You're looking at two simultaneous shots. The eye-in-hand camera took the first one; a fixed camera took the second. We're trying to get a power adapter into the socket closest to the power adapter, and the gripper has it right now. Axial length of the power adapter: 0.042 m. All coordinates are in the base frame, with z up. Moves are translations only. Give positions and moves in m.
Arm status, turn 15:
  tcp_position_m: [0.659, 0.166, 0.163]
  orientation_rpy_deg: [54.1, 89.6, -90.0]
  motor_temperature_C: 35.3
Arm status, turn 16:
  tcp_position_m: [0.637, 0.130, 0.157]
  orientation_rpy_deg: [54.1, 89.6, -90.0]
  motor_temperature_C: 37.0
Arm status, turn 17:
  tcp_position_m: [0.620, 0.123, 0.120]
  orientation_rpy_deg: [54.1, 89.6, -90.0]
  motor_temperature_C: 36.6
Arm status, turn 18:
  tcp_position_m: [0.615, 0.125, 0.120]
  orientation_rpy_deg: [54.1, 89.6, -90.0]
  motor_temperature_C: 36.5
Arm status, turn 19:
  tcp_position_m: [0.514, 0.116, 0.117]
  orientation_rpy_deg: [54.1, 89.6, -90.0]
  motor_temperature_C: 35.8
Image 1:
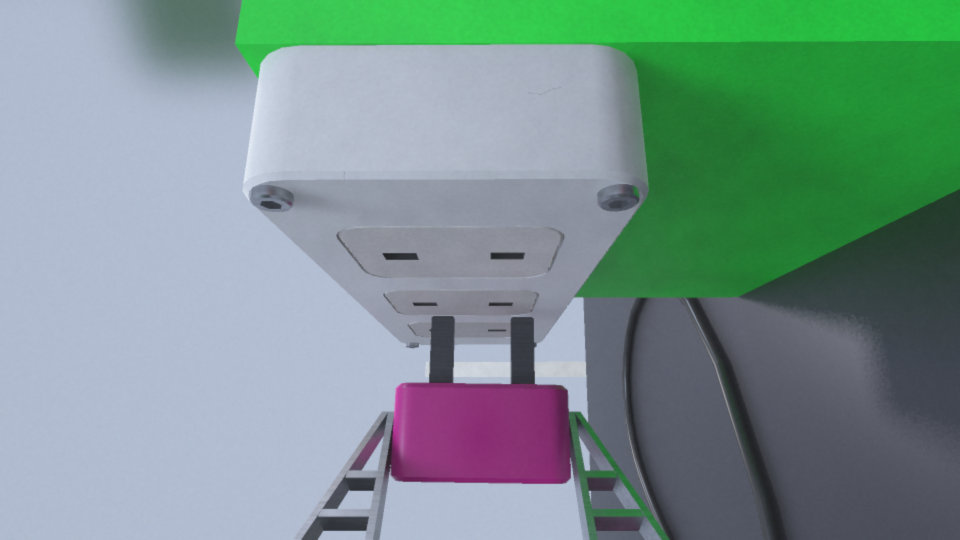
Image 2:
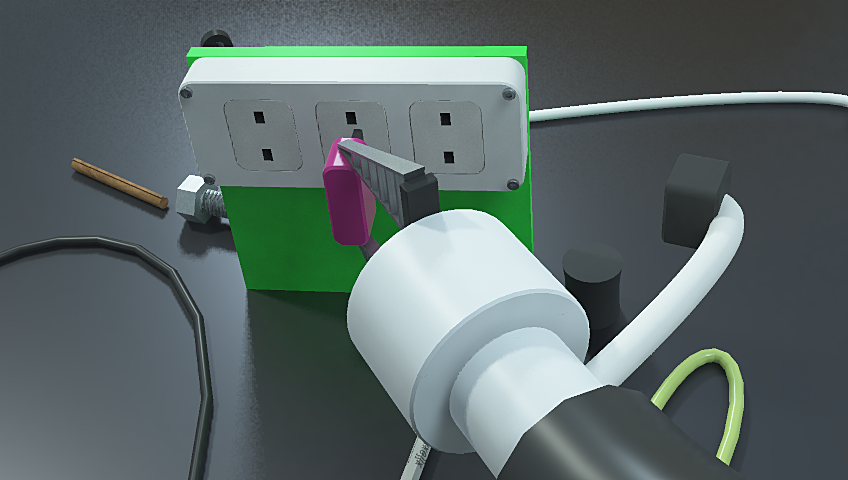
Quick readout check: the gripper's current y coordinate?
0.116 m
